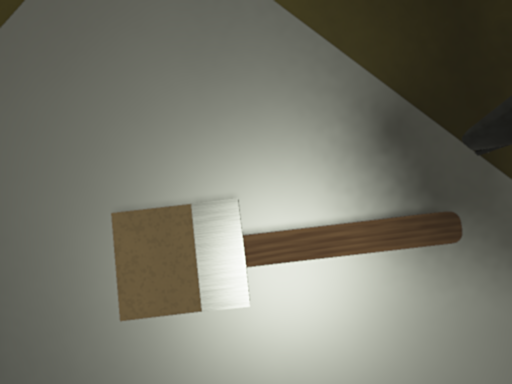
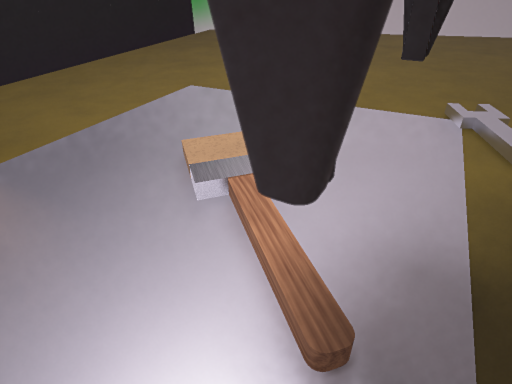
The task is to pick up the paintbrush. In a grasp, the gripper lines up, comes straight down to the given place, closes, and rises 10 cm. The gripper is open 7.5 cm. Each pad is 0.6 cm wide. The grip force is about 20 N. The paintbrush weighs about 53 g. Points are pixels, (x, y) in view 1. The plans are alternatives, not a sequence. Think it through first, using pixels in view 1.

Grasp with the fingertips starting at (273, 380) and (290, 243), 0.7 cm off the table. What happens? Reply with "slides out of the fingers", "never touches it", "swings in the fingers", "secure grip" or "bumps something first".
Way in: a finger hits the paintbrush at (296, 244).
Answer: bumps something first

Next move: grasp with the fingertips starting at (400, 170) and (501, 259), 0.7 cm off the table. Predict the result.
Way in: clear.
The fingers overlap it by 0.5 cm from their tips.
They meet a corner or a slope.
That's too steep for friction to hold.
Answer: It slips out as the fingers close.

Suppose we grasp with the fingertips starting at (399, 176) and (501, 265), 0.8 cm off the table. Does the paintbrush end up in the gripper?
Way in: clear.
The fingers overlap it by 0.4 cm from their tips.
They meet a corner or a slope.
That's too steep for friction to hold.
Answer: No

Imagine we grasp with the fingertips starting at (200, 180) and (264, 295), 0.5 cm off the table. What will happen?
Way in: clear.
The fingers overlap it by 0.8 cm from their tips.
Width at the pads: 4.8 cm
Once gripped, the pads press on it about 25° from head-on.
Weight: about 53 g
Center of mass: (244, 250), 0.7 cm horizontally from the middle of where it's gripped
The pads can hold that.
Answer: It's held firmly, and lifts cleanly.

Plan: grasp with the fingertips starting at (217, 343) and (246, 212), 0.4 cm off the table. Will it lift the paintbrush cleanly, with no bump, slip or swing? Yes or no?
Way in: clear.
The fingers overlap it by 0.9 cm from their tips.
Width at the pads: 4.3 cm
Once gripped, the pads press on it about 20° from head-on.
Weight: about 53 g
Center of mass: (244, 250), 0.6 cm horizontally from the middle of where it's gripped
The pads can hold that.
Answer: Yes

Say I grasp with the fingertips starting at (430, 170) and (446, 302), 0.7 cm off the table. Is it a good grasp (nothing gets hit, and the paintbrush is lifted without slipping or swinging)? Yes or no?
Way in: clear.
The fingers overlap it by 0.5 cm from their tips.
Width at the pads: 1.7 cm
Once gripped, the pads press on it head-on.
Weight: about 53 g
Center of mass: (244, 250), 11.0 cm horizontally from the middle of where it's gripped
The pads can hold that.
Answer: Yes

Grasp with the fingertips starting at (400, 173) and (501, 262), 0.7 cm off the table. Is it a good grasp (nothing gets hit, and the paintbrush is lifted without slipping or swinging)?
Way in: clear.
The fingers overlap it by 0.5 cm from their tips.
They meet a corner or a slope.
That's too steep for friction to hold.
Answer: No

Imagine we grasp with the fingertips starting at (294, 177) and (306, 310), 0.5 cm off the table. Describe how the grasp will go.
Way in: clear.
The fingers overlap it by 0.7 cm from their tips.
Width at the pads: 1.7 cm
Once gripped, the pads press on it head-on.
Weight: about 53 g
Center of mass: (244, 250), 3.2 cm horizontally from the middle of where it's gripped
The pads can hold that.
Answer: It's held firmly, and lifts cleanly.
